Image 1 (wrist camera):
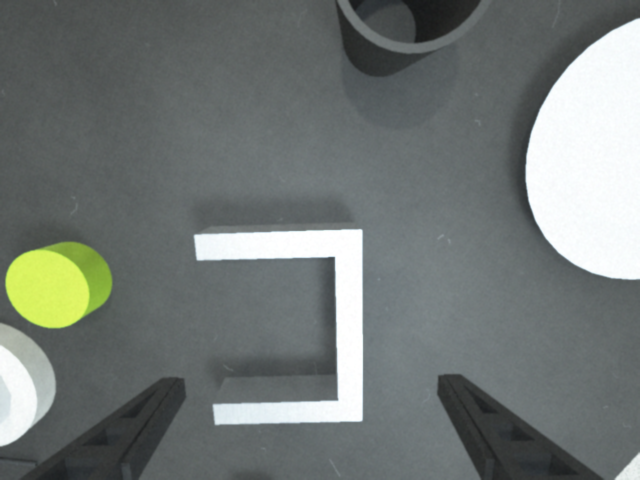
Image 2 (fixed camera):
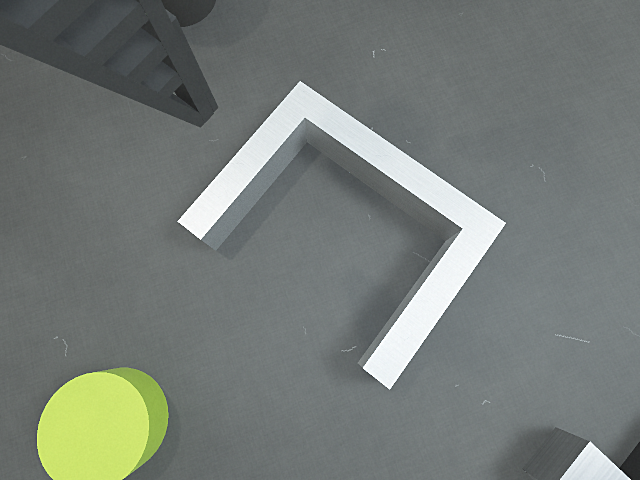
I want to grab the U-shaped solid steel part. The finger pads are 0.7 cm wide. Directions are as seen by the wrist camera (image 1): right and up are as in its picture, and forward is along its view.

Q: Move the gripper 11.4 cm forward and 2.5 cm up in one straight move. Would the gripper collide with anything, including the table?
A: No
